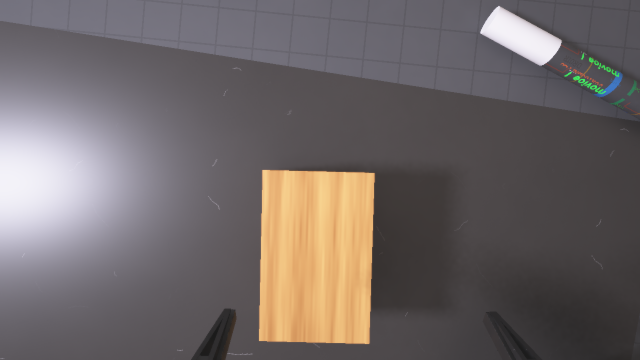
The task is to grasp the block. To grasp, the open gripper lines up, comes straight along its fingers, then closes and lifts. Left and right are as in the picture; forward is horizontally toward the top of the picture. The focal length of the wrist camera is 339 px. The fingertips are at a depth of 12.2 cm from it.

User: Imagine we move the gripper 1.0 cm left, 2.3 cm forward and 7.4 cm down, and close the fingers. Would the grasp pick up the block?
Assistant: Yes.
